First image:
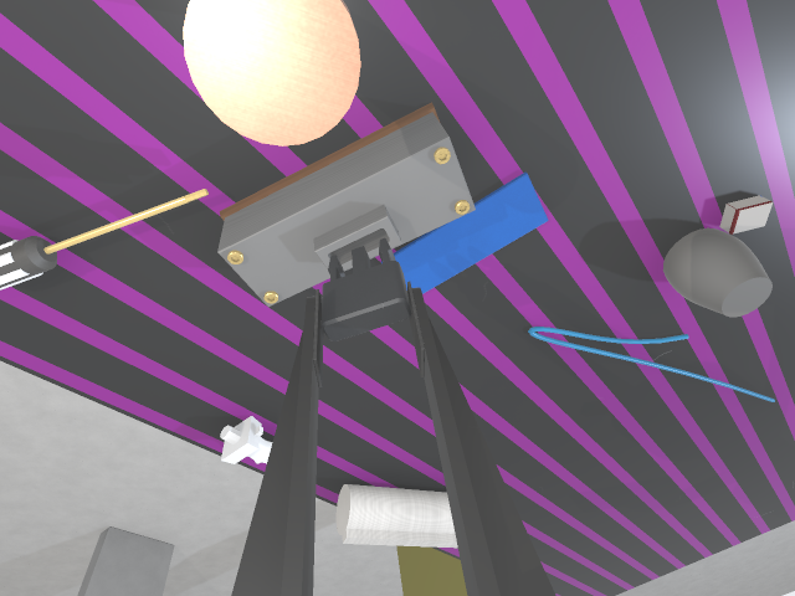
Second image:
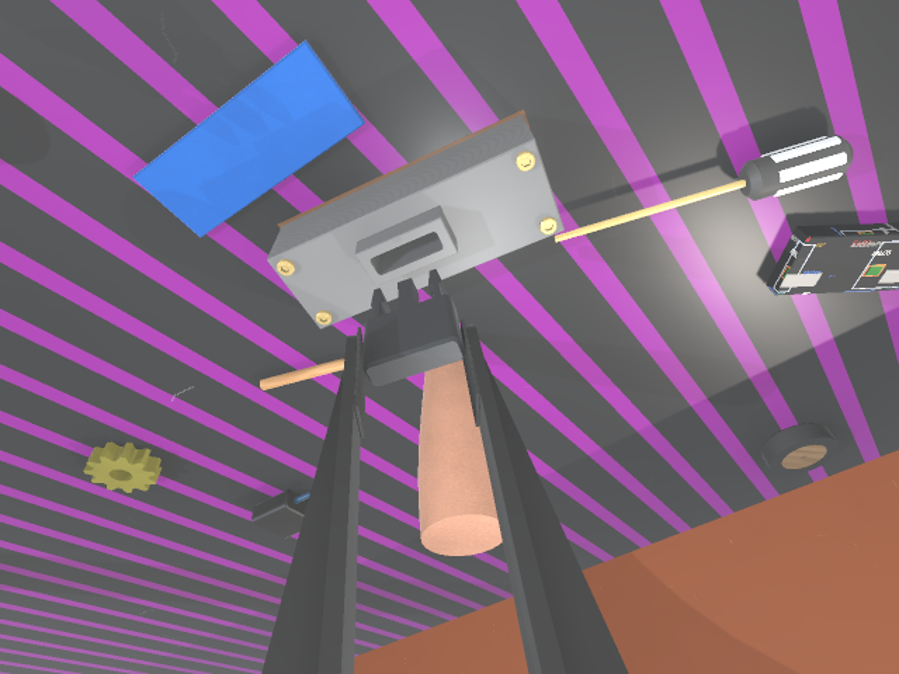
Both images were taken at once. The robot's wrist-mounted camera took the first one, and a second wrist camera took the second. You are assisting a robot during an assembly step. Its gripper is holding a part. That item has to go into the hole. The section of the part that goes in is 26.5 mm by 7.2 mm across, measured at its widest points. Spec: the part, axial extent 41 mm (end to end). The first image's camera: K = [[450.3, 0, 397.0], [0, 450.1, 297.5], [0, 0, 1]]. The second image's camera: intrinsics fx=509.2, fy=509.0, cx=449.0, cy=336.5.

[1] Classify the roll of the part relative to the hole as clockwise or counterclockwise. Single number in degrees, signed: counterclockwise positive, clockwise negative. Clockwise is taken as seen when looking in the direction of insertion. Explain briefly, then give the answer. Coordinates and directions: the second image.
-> Across its tip, its midline runs from [377, 297] to [439, 276]
Matched to the hole, that would run from [378, 299] to [438, 273]
So it's rolled about 6° clockwise
So: -6
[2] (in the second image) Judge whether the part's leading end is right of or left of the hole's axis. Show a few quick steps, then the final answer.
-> Tip at [408, 287], hole at [406, 254]
Gap along the axis ≈ 13.3 mm
Pushed straight in, it lands at [408, 267]
Its miss has a component of 2.3 px right
Scale that way ≈ 2.67 px/mm
Offset = 2.3 / 2.67 = 0.9 mm
So: Right
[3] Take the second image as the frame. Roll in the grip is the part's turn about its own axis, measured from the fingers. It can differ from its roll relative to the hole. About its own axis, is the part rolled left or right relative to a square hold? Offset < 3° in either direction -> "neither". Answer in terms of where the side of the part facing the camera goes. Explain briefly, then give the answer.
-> Across its tip, its midline runs from [377, 297] to [439, 276]
Square in the fingers, that would run from [374, 289] to [441, 284]
So it's rolled about 17° left
So: Left
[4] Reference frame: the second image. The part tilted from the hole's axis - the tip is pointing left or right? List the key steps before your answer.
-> Tip at [408, 287]
30 mm back along its center line: [412, 340]
If it were straight, that would be at [406, 339]
The difference has a component of 6.2 px right
At about 3.2 px/mm, that's 6.2 / 3.2 = 1.9 mm
Its tail end leans asin(1.9 / 30) = 4° that way, so its tip points left
So: Left
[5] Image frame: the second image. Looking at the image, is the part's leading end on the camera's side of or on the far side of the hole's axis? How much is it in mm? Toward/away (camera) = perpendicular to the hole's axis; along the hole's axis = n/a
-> Far side, 5.9 mm
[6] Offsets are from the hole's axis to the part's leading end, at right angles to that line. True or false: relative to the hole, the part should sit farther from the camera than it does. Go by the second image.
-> False
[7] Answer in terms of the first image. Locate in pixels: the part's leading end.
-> [360, 254]
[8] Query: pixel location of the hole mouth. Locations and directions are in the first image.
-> [359, 247]
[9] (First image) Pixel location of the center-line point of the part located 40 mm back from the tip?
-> [366, 320]
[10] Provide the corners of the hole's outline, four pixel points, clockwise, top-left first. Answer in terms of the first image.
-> [326, 254], [383, 227], [391, 241], [335, 267]
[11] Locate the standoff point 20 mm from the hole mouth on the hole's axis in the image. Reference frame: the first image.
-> [364, 275]
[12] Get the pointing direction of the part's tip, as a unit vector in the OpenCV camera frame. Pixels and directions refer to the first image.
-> [-0.11, -0.64, 0.76]
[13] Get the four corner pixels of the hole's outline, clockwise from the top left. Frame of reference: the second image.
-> [368, 259], [435, 230], [444, 248], [379, 276]
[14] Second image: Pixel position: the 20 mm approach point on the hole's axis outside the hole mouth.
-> [405, 283]
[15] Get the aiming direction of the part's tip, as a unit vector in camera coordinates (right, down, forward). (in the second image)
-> [-0.11, -0.64, 0.76]
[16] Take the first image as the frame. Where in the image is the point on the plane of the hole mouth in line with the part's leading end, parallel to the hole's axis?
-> [357, 236]
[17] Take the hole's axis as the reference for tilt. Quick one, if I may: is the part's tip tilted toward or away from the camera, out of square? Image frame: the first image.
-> Away
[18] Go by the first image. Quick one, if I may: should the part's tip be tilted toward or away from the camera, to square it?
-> Toward
